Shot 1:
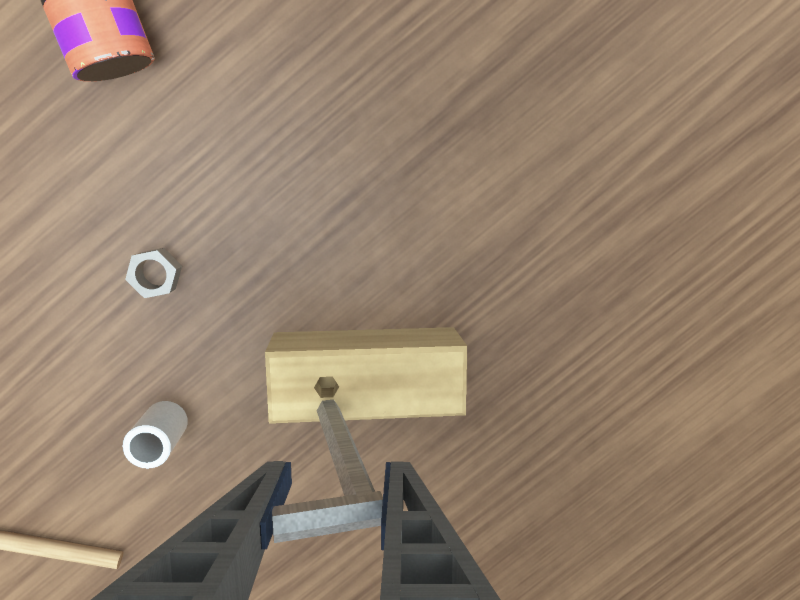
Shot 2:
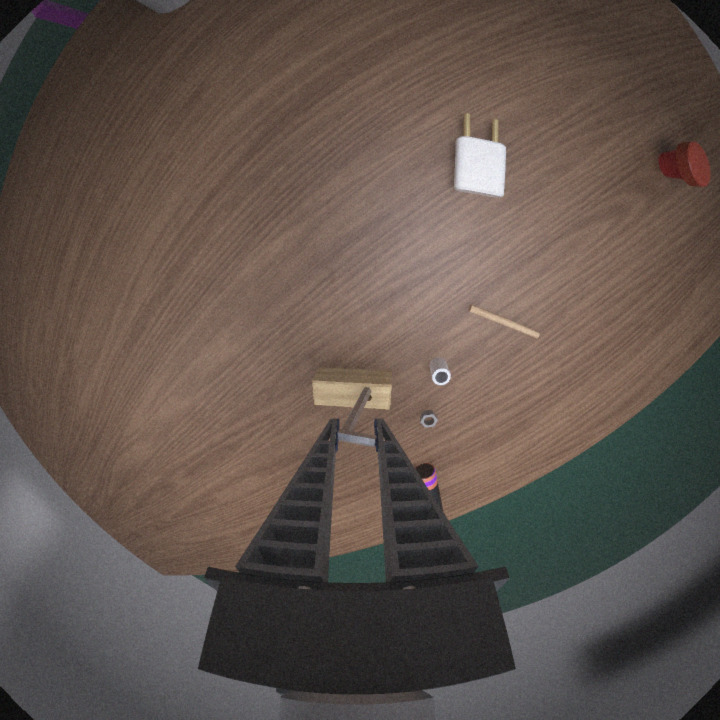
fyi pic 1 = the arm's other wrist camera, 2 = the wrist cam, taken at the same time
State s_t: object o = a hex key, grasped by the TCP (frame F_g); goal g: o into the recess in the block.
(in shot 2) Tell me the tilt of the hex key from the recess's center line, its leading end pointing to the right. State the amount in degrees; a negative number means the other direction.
10
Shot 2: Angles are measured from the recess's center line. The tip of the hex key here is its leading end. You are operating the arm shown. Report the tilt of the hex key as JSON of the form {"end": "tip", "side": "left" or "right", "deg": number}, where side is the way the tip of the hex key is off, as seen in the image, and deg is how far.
{"end": "tip", "side": "right", "deg": 10}
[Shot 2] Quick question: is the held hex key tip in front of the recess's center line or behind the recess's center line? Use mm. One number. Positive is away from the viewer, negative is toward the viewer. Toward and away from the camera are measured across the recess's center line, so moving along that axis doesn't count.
-6.2
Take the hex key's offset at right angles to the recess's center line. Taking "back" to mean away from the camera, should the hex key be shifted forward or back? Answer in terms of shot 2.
back
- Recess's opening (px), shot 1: (326,387)
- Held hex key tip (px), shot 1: (327,408)
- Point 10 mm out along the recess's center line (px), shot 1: (325,400)
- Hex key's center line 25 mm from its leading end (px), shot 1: (342,448)
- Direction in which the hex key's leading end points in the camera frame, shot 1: [-0.26, -0.21, 0.94]
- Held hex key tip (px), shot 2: (367,390)
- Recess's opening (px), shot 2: (367,397)
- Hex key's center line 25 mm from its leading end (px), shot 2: (357,409)
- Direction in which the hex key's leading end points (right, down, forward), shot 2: [0.28, -0.42, 0.86]
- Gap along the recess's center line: 0.6 mm
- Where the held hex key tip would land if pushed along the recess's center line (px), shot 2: (367,390)
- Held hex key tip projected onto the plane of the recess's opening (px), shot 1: (327,408)
